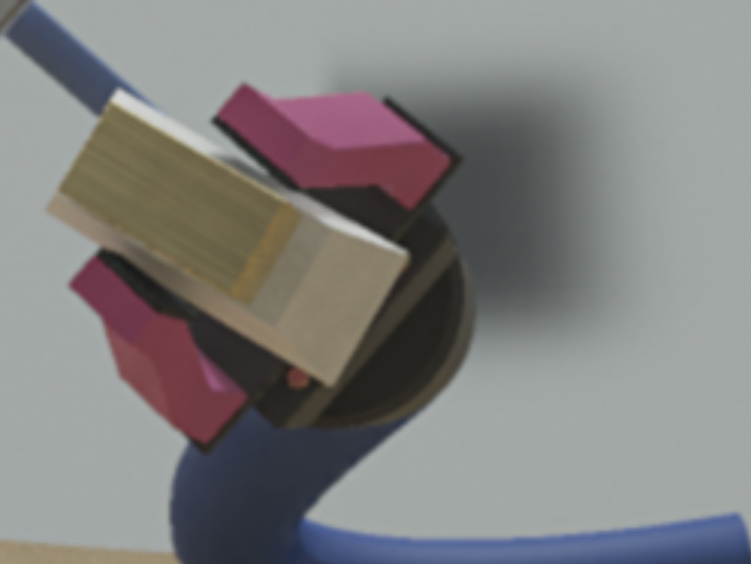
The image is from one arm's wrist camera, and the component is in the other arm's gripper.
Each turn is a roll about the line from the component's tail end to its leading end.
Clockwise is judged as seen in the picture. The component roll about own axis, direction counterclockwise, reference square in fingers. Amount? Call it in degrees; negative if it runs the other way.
11

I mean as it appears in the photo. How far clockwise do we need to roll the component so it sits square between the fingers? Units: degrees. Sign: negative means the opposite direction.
11

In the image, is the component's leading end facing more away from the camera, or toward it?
Toward

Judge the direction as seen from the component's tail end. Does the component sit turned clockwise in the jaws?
Yes
